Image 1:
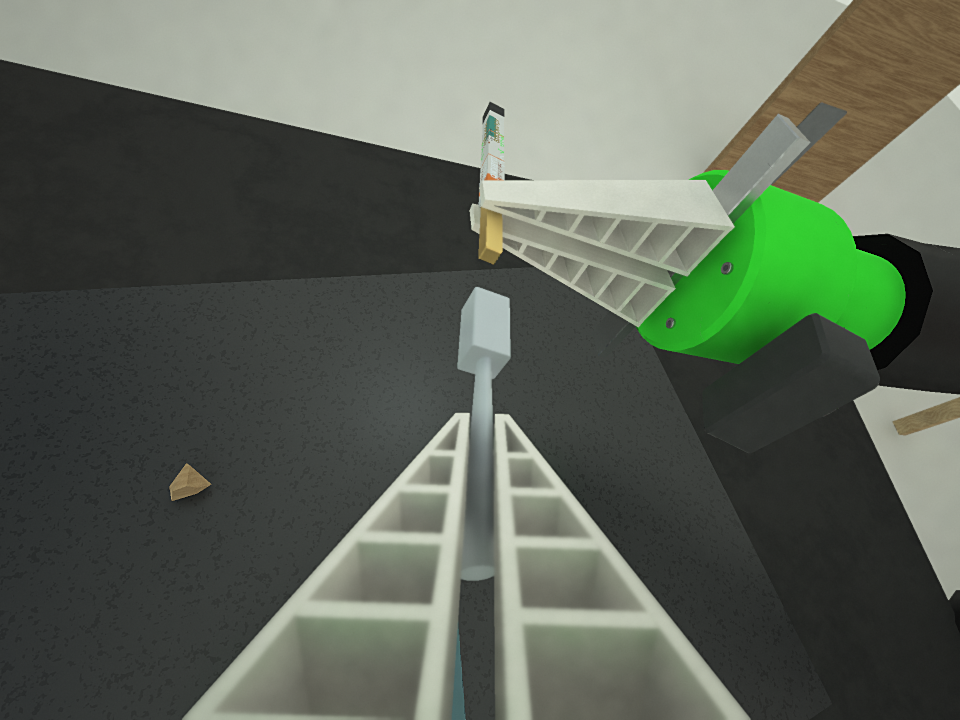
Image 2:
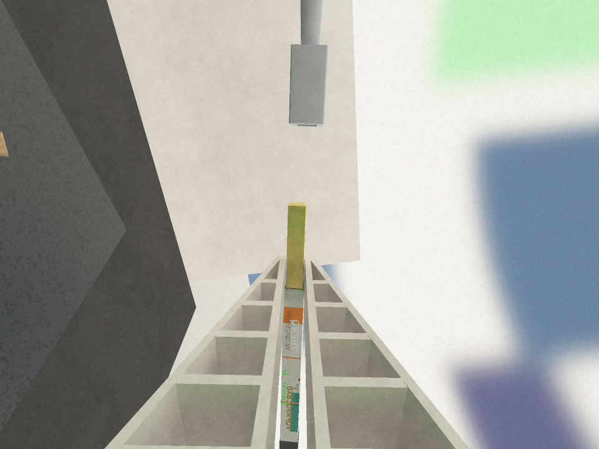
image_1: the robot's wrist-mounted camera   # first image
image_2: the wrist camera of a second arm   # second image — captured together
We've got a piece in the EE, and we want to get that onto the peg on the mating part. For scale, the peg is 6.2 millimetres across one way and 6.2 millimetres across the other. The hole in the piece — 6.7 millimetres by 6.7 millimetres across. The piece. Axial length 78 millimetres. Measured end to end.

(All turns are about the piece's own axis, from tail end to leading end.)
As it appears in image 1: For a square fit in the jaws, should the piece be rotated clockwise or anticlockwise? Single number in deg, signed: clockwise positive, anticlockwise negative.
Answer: -23

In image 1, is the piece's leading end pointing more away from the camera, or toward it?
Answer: away
